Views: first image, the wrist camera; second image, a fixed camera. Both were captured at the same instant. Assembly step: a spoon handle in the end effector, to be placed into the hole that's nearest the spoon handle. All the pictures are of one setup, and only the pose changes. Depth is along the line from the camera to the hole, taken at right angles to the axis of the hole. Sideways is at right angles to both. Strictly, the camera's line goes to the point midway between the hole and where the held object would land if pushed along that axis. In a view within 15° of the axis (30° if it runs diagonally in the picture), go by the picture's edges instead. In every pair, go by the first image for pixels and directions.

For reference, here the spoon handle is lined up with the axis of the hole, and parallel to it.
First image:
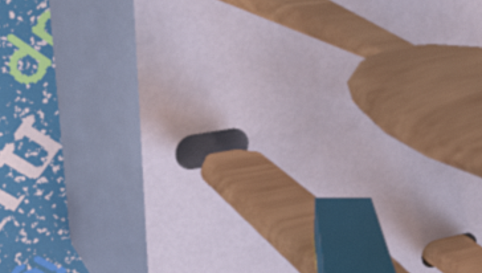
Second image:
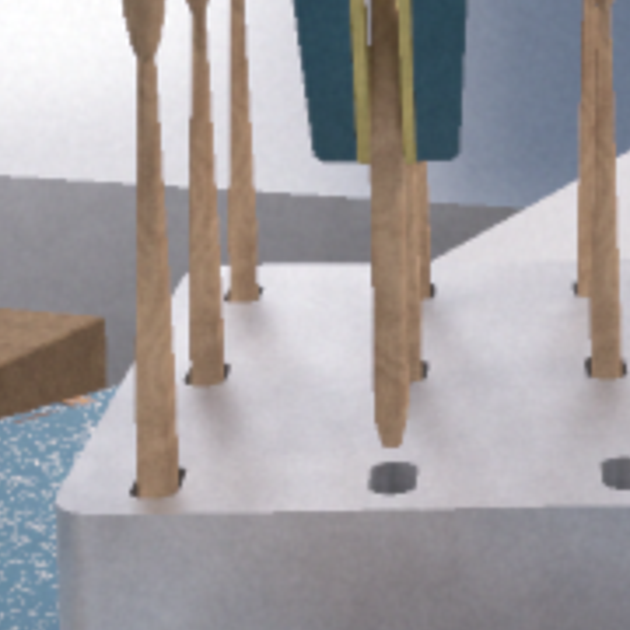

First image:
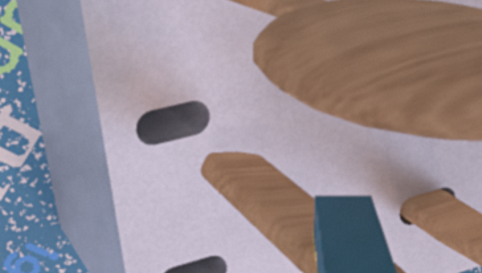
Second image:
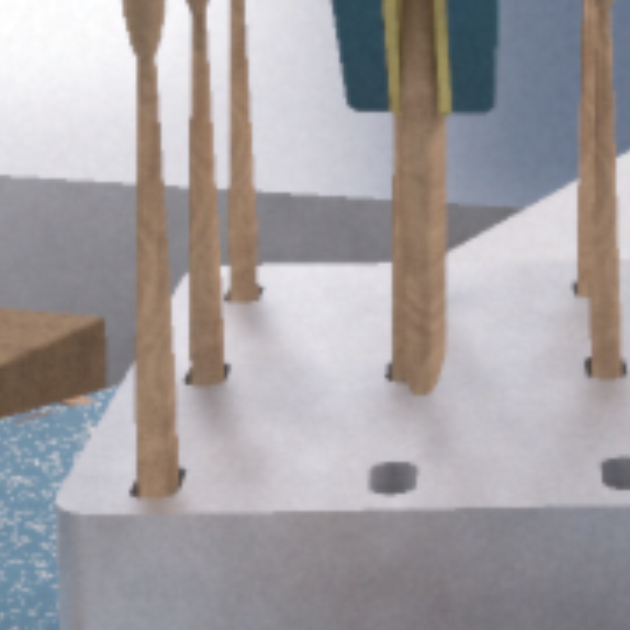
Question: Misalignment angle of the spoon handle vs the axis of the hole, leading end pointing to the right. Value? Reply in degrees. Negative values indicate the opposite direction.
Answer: -0.1
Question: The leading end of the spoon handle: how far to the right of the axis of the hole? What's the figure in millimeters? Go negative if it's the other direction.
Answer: 5.0
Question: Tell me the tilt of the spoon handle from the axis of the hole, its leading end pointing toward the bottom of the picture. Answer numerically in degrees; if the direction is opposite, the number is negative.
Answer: -0.7
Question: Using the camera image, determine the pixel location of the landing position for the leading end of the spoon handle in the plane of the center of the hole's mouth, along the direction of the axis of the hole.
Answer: (200, 139)

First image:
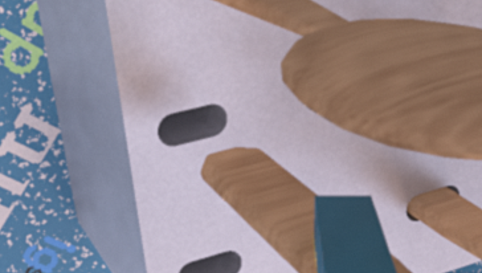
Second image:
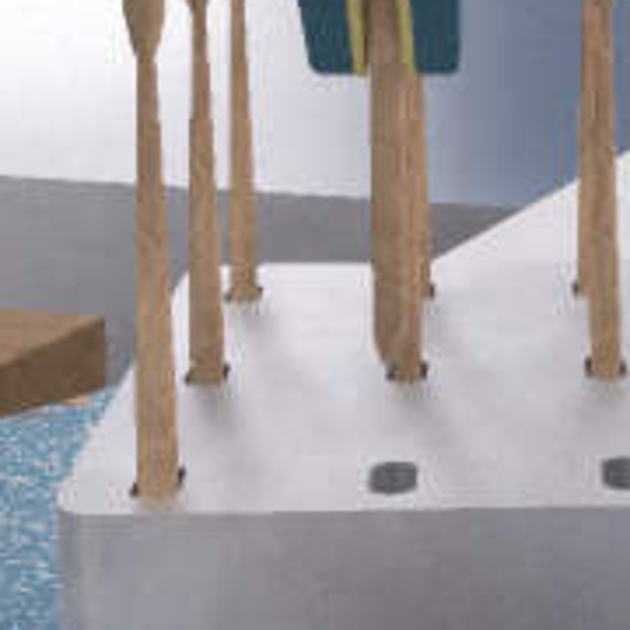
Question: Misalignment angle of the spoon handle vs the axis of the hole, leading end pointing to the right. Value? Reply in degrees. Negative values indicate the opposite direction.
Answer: 0.0
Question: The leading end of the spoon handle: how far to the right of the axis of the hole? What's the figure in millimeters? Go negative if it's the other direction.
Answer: -0.8
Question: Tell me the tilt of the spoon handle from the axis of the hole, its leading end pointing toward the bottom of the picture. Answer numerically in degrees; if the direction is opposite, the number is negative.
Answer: -0.2
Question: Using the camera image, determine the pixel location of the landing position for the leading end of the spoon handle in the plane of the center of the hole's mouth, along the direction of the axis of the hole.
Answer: (188, 126)

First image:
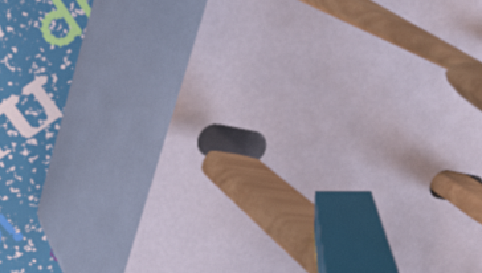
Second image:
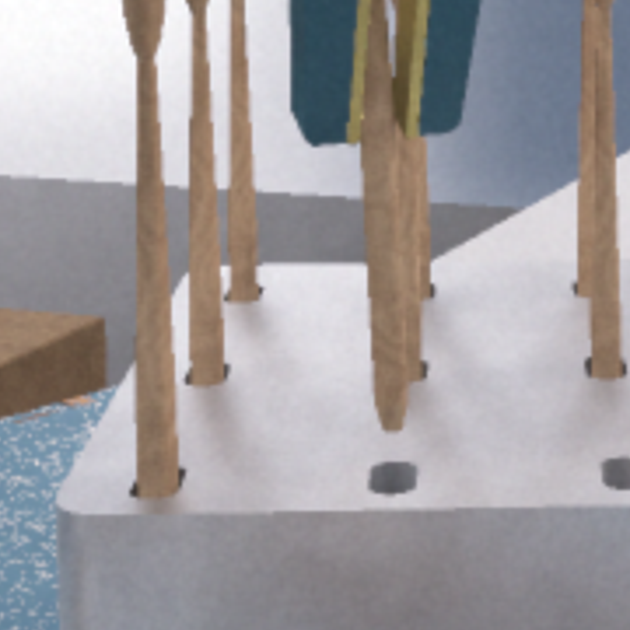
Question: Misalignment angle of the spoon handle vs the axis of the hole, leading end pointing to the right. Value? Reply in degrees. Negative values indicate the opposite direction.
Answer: -2.5
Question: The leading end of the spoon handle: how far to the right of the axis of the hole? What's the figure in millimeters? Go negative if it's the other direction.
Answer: -3.0
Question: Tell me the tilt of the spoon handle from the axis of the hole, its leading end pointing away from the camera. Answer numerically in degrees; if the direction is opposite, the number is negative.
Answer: 0.1
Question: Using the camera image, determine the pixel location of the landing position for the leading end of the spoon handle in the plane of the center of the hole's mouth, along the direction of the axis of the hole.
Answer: (206, 141)
